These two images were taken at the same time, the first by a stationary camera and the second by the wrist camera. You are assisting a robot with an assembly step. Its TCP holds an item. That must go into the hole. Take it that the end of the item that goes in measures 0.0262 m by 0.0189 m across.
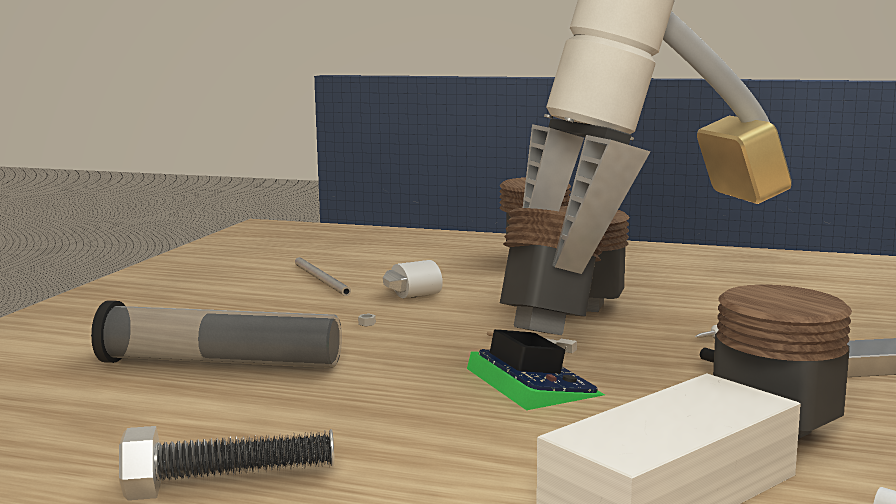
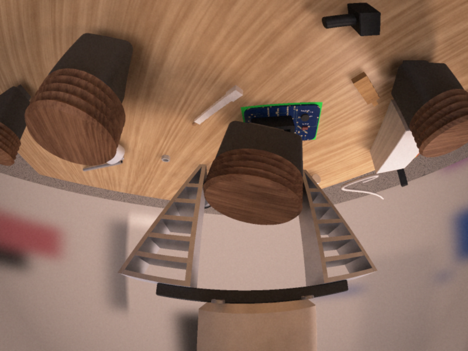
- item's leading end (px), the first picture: [537, 331]
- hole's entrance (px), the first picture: [529, 339]
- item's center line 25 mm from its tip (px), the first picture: [545, 285]
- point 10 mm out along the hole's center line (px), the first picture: [533, 321]
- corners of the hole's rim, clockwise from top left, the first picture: [501, 331], [532, 333], [557, 348], [525, 345]
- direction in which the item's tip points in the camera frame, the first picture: [-0.18, 0.98, -0.07]
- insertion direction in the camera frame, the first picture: [-0.19, 0.97, 0.14]
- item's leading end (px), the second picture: [264, 134]
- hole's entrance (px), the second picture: [273, 139]
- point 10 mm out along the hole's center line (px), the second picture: [275, 148]
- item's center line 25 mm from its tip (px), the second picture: [260, 158]
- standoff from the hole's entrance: 3.1 mm
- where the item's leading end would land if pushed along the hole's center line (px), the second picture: [264, 132]
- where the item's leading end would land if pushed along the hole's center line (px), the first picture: [536, 336]

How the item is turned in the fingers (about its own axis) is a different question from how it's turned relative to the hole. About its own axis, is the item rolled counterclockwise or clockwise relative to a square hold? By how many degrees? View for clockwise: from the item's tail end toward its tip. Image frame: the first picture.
0°

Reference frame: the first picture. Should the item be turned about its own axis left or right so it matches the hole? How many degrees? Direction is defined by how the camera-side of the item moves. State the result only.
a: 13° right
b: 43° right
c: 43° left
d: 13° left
a

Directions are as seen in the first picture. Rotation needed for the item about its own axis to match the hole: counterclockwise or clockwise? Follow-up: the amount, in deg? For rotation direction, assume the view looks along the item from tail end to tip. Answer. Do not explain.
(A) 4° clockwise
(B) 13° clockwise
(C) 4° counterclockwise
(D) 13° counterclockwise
D

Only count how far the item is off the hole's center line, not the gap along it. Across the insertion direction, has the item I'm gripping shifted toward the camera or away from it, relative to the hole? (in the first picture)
It has shifted away from the camera.

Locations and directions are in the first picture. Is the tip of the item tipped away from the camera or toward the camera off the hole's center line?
toward

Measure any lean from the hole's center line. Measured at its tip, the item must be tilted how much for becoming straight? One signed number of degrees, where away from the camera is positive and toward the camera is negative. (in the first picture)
+12°

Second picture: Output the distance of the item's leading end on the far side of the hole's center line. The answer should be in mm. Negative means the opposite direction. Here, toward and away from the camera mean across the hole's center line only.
-9.1

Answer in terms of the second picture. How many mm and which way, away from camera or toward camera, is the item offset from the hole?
9.1 mm toward the camera.
